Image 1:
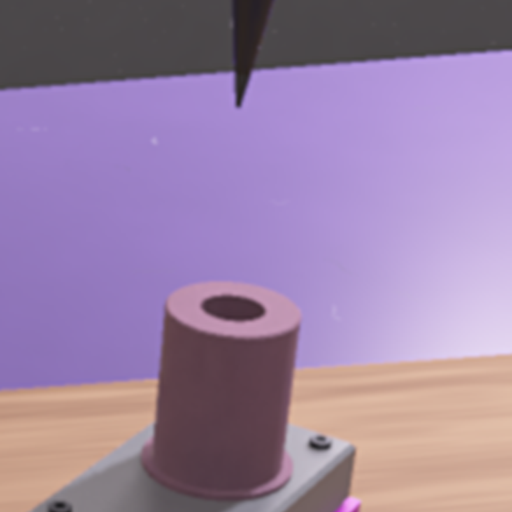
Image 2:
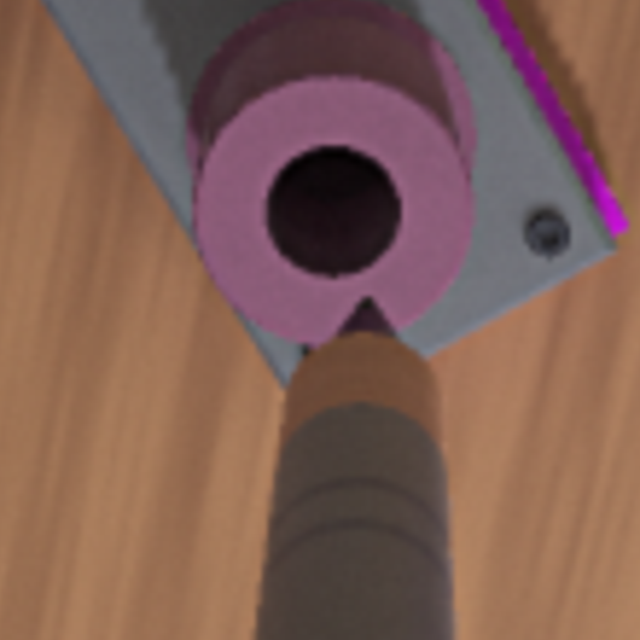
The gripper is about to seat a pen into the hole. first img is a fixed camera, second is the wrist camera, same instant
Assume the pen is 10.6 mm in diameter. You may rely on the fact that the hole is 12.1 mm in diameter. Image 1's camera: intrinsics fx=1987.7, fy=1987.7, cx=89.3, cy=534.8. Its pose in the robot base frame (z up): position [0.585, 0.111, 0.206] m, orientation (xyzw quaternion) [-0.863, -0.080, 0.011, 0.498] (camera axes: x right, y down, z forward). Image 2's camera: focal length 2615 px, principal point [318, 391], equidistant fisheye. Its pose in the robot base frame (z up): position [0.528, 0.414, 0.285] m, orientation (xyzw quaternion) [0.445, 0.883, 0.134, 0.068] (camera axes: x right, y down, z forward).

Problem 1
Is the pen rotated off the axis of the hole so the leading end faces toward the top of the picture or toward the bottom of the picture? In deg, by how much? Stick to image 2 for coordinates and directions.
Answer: Up, 1.2°
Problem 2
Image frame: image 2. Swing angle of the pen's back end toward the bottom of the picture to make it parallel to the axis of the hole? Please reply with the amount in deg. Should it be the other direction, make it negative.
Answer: -1.2
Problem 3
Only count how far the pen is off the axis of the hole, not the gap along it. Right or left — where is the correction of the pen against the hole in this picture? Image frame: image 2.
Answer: Left
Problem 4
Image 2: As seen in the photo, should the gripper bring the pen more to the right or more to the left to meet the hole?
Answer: It should bring it more to the left.
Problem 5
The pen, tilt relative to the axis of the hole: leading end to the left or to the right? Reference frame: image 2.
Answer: Right
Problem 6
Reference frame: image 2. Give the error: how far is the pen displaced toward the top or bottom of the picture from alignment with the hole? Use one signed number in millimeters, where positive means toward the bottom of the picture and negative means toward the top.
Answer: -1.8 mm
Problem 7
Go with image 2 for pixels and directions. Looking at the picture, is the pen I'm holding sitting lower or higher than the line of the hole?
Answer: higher
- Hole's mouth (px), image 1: [233, 308]
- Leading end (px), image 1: [238, 107]
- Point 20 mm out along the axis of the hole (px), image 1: [244, 204]
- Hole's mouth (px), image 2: [332, 212]
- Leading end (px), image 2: [367, 303]
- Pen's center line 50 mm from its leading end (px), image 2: [358, 556]
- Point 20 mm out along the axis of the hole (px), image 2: [334, 269]
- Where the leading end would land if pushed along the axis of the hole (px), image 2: [360, 191]
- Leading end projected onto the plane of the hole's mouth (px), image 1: [217, 304]
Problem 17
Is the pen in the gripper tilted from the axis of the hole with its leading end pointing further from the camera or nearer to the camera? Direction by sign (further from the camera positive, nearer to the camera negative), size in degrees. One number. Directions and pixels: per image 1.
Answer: 0.7
